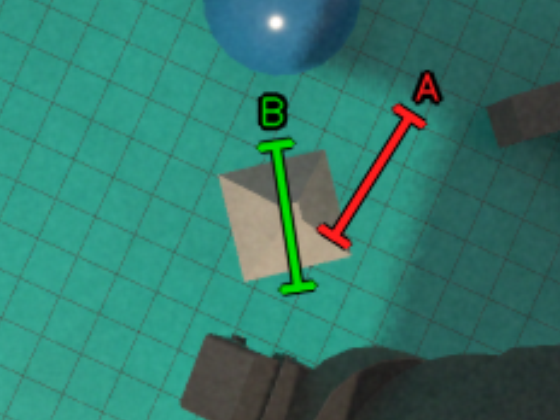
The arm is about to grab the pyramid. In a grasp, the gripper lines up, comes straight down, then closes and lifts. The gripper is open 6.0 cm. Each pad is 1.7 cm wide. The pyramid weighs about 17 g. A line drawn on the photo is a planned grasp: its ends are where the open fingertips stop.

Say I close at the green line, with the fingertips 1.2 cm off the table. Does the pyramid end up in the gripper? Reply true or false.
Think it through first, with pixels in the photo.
Open fingertips: (275, 145) and (298, 287)
Way in: clear.
The fingers overlap it by 1.0 cm from their tips.
They meet a corner or a slope.
That's too steep for friction to hold.
Answer: false
